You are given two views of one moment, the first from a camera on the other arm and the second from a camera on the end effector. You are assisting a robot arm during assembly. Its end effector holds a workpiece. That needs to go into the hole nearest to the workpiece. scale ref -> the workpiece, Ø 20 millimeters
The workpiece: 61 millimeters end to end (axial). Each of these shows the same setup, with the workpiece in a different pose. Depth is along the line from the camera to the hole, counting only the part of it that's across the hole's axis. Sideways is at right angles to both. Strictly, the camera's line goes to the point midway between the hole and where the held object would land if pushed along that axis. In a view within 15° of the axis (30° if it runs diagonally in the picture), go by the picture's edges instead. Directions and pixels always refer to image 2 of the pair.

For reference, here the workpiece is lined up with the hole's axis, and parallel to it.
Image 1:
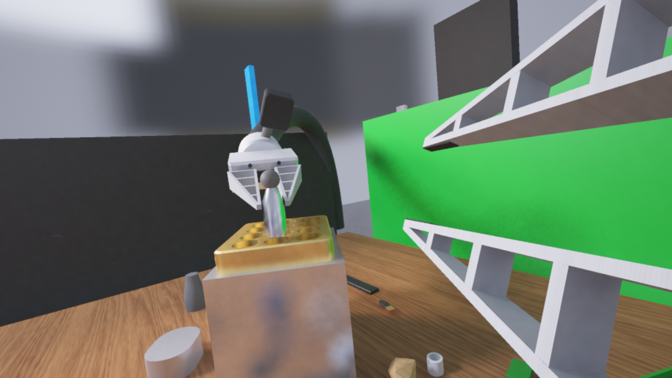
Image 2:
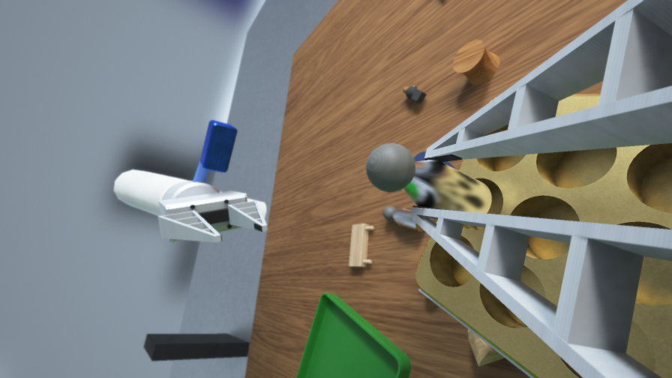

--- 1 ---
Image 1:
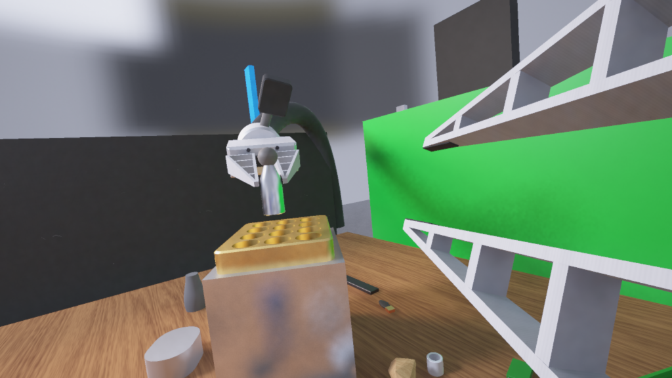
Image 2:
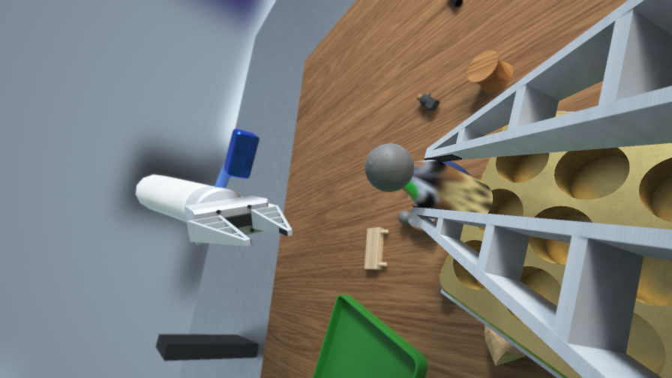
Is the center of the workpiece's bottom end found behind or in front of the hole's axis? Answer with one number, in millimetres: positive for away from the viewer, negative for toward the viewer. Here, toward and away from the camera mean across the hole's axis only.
-2.0

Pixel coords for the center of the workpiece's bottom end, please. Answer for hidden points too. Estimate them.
(471, 201)

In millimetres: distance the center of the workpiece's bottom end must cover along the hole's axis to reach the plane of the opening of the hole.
25.0 mm

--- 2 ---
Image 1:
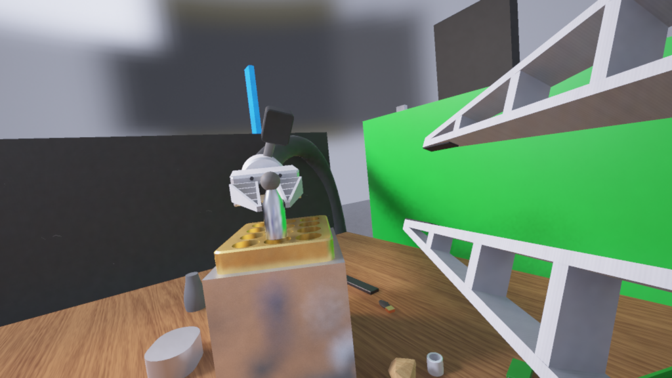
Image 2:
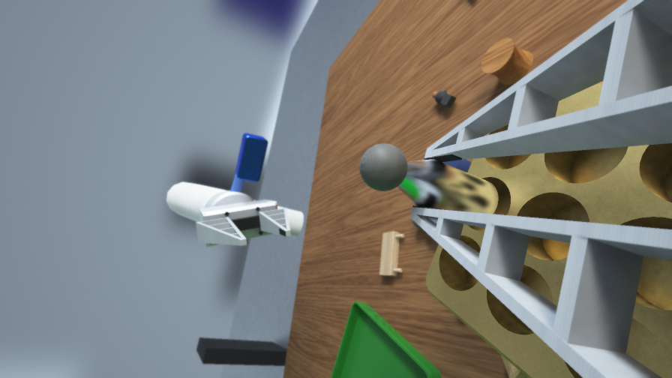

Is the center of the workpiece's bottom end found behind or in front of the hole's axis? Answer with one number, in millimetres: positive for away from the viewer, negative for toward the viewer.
0.7

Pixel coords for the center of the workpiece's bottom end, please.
(478, 202)

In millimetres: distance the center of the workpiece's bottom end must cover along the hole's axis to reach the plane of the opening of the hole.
2.8 mm

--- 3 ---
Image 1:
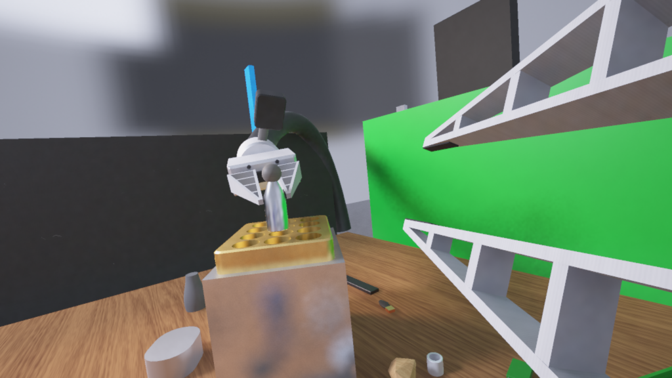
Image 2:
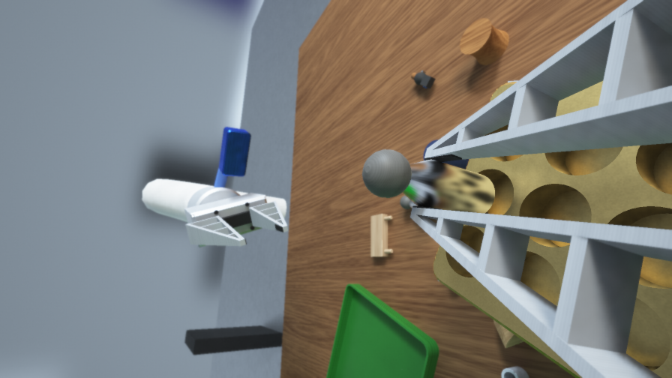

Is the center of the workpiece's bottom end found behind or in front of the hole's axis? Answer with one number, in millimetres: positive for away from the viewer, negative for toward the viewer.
-0.8

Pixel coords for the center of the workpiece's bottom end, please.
(474, 195)

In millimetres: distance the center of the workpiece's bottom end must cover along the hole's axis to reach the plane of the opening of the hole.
9.8 mm

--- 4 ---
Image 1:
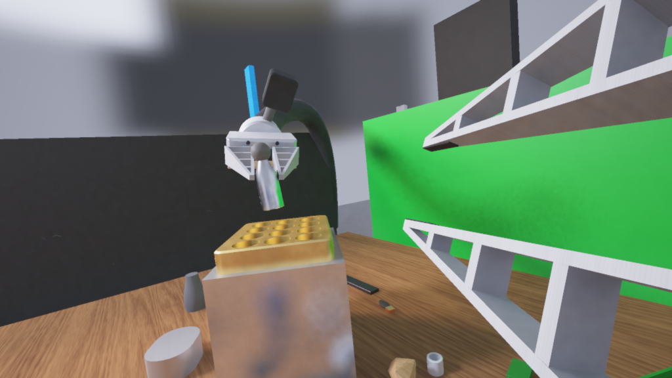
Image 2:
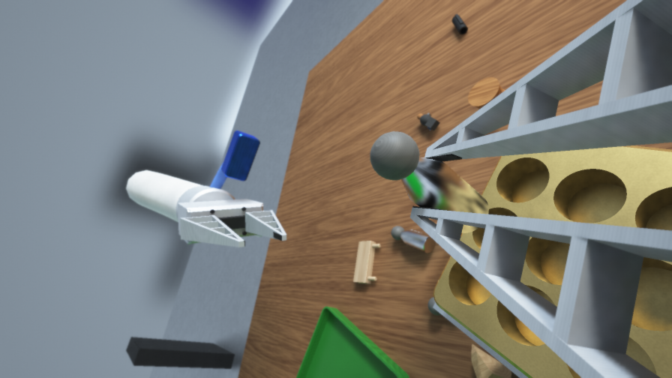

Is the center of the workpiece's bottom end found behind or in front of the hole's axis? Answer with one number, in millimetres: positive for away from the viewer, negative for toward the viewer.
-1.9

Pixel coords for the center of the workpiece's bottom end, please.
(467, 213)

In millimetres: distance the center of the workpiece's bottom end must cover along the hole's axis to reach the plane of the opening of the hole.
30.2 mm

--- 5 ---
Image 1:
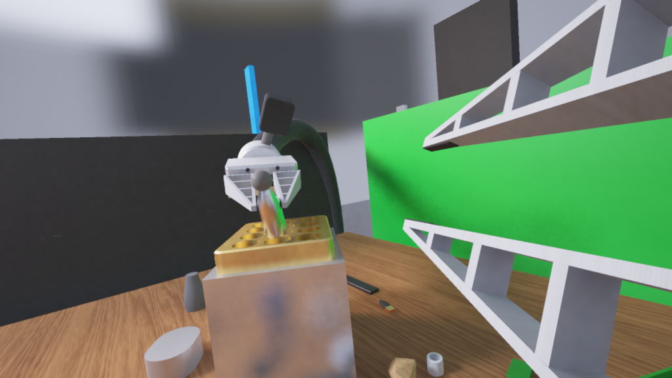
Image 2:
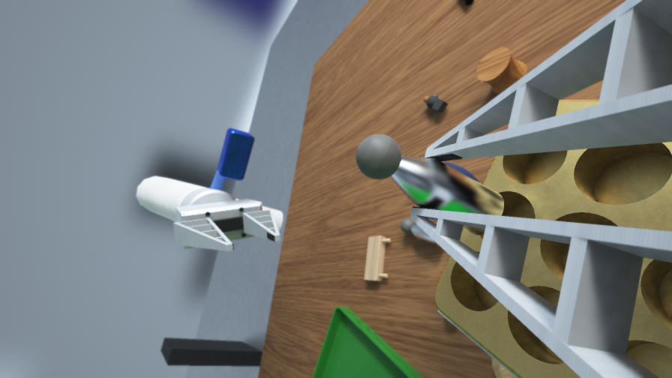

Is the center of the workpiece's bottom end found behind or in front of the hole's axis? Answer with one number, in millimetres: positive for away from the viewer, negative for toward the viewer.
3.0

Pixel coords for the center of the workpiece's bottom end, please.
(485, 213)

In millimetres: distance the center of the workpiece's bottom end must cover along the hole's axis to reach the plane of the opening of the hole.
8.0 mm
